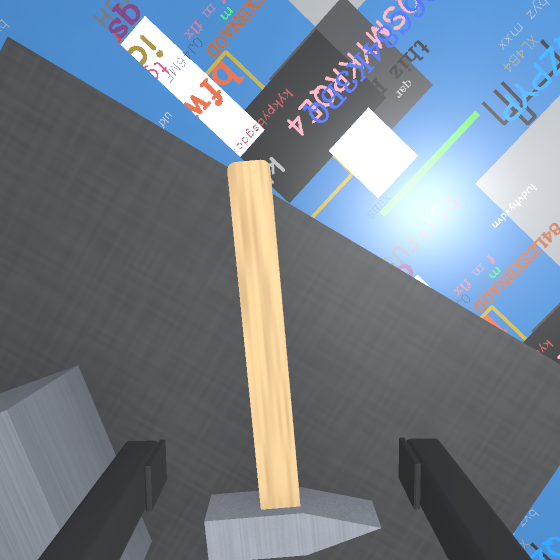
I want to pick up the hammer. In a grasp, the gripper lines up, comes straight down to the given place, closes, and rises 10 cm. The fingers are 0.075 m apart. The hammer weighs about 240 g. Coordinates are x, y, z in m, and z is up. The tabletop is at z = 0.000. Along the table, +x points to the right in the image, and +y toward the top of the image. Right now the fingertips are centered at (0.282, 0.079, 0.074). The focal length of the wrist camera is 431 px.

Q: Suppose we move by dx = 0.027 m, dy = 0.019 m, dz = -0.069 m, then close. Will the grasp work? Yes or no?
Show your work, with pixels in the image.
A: Open fingertips: (259, 348) and (416, 346)
Their height above the table: 0.005 m
Way in: a finger hits the hammer at (246, 366).
Answer: No
